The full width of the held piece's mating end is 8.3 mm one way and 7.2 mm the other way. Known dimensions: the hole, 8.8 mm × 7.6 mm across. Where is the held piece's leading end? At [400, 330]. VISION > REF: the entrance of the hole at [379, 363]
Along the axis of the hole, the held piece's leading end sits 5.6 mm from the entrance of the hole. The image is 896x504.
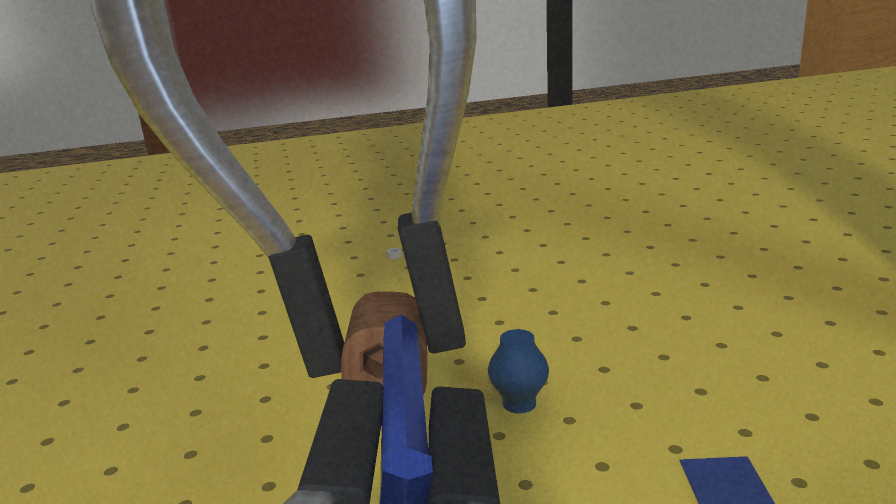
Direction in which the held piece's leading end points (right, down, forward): [-0.08, -0.28, 0.96]
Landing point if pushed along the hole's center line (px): [400, 321]
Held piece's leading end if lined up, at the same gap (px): [377, 373]
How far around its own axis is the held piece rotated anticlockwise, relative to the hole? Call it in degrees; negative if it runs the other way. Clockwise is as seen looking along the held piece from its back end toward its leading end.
-3
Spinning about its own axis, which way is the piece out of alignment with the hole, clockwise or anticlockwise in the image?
It's out clockwise.
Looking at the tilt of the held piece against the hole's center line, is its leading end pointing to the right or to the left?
Left
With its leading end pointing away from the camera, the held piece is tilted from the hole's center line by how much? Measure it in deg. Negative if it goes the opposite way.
-1
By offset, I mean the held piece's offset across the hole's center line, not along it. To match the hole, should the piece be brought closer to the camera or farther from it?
Farther
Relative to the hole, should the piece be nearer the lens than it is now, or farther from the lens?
Farther
